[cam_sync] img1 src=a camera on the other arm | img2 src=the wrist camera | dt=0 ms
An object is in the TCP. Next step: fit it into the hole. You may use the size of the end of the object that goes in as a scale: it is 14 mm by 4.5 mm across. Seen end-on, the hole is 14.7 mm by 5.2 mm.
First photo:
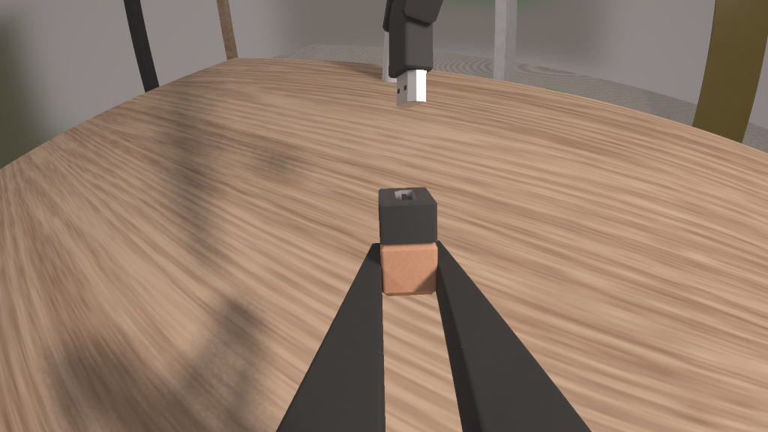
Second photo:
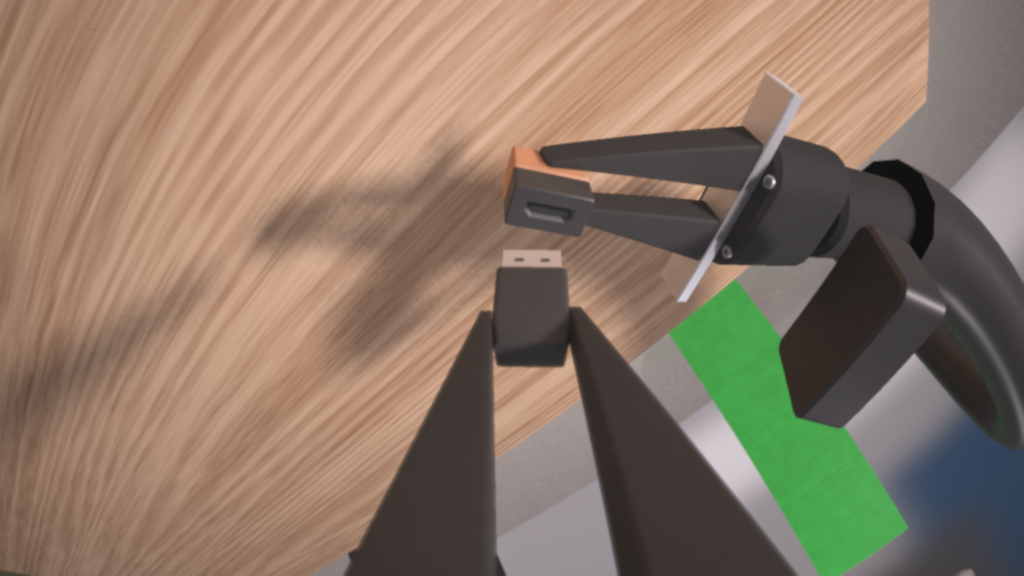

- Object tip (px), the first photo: (409, 105)
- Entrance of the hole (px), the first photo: (404, 194)
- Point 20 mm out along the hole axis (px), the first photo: (402, 119)
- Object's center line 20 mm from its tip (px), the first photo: (409, 37)
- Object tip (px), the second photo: (532, 256)
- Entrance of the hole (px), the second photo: (549, 212)
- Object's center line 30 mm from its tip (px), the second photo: (530, 345)
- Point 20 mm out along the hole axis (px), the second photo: (555, 258)
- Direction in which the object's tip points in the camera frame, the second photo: [0.05, -0.64, 0.77]
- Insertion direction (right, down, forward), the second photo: [-0.02, -0.69, 0.72]
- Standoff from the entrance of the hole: 24.1 mm
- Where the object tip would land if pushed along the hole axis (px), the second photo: (527, 201)
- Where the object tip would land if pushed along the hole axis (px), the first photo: (412, 189)
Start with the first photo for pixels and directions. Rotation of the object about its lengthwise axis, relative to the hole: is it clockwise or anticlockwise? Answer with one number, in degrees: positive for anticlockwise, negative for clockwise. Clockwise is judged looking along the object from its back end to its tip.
15
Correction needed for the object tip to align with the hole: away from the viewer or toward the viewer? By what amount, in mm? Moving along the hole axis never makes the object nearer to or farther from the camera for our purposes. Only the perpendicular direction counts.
Toward, 7.5 mm
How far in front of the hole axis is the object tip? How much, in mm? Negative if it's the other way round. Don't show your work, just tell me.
-7.5
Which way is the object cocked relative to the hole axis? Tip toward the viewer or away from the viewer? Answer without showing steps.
Toward
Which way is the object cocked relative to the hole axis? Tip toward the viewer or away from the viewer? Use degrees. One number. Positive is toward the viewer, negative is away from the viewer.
5
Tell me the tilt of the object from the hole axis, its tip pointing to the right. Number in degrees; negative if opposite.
-3
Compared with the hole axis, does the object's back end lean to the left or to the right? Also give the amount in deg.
Right, 3°
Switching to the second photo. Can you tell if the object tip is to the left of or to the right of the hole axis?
Left
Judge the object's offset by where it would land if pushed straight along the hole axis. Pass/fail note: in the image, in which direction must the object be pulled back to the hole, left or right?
Right
